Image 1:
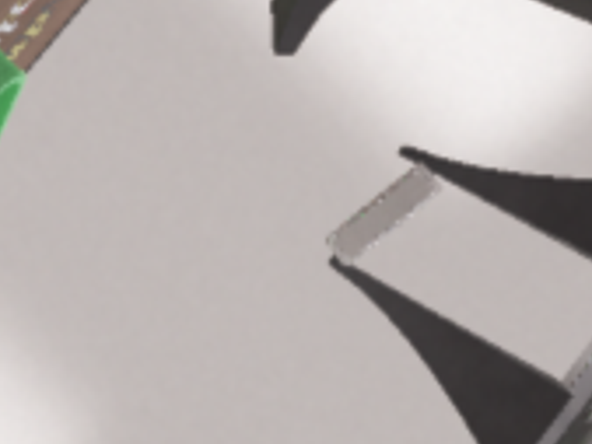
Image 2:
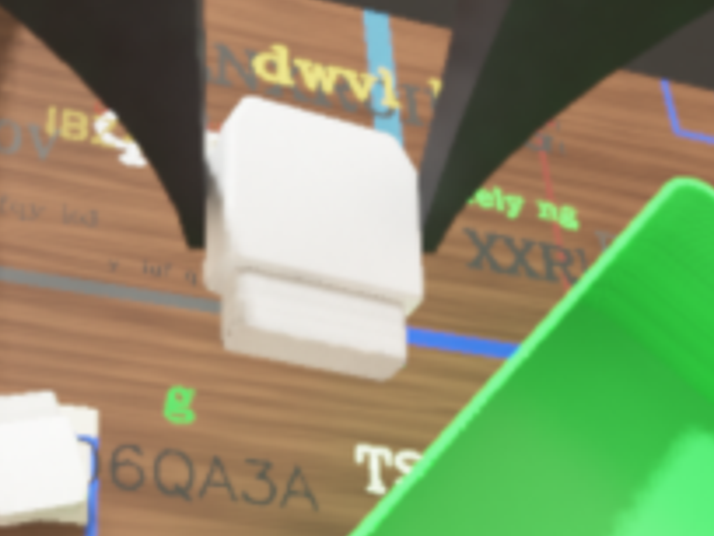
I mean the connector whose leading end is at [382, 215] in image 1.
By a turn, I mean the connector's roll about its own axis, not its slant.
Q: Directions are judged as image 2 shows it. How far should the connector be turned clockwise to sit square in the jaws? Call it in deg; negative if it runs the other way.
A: -19

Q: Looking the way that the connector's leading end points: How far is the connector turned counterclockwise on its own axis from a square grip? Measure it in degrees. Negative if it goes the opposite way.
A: 19

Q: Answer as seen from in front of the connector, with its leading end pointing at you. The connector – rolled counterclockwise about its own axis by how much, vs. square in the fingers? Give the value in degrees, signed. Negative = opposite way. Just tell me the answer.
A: -19

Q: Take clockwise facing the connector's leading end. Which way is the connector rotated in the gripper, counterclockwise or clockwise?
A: Clockwise
